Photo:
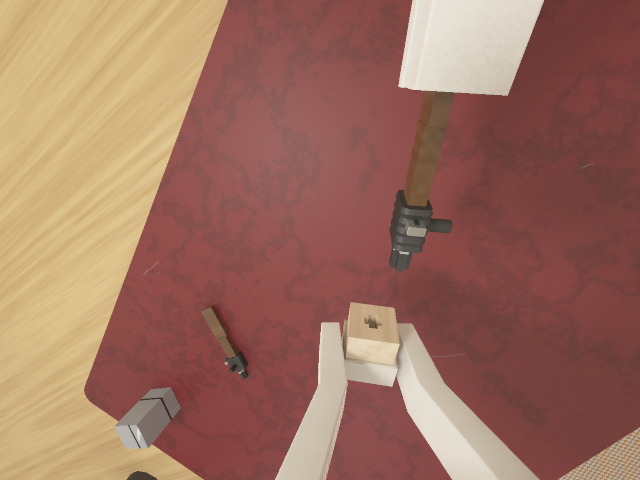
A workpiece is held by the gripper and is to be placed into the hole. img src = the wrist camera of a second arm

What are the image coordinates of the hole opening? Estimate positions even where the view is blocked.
[373, 321]
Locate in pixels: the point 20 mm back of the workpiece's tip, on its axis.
[411, 212]
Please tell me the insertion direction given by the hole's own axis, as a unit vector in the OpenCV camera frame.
[-0.05, 0.86, 0.51]
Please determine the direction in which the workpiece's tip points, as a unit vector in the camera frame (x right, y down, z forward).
[-0.03, 0.84, 0.54]
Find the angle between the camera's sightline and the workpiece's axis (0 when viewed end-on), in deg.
54
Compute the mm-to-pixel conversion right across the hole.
2.6
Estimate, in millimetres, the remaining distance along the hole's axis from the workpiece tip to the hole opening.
29 mm
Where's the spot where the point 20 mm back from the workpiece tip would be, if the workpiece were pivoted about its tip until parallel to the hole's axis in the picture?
[411, 211]
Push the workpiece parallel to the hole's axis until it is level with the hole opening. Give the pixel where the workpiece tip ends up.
[384, 325]
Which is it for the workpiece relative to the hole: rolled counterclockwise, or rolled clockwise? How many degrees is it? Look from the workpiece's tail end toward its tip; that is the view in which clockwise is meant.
0 degrees
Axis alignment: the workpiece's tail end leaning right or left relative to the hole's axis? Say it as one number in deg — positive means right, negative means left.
-1
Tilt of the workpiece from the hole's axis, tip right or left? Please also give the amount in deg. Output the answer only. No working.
1 degree right
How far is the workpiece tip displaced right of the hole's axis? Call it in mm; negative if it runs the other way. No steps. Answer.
4
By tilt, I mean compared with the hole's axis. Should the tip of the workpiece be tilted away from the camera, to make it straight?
No
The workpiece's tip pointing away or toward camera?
away
